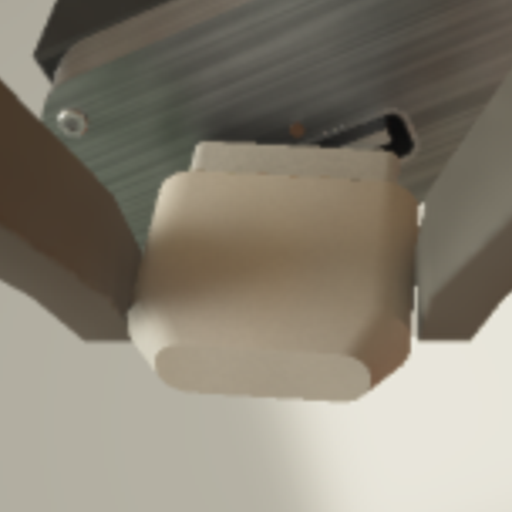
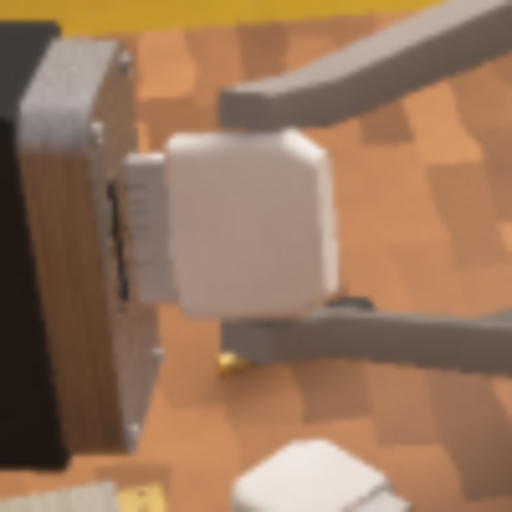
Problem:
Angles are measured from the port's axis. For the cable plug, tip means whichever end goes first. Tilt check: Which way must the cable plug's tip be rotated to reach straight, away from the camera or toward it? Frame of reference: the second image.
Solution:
The tip must be rotated 11° toward the camera.
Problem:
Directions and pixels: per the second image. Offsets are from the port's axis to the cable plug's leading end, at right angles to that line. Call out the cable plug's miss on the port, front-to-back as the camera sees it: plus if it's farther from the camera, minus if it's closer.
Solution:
+2 mm
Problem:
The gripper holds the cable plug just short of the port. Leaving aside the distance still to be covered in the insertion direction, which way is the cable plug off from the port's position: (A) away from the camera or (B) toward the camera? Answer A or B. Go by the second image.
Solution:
A
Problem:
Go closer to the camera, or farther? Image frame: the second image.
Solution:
Closer.
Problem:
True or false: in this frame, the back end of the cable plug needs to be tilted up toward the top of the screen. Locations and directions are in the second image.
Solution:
False
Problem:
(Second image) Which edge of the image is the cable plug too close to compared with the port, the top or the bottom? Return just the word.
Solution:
top
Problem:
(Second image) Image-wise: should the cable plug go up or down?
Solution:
Down
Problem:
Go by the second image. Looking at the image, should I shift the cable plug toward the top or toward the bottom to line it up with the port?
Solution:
Shift it toward the bottom of the image.
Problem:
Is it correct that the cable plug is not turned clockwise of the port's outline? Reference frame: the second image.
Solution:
No
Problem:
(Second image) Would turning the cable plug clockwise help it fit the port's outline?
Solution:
No.
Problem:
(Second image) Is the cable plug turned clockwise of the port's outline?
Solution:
Yes.
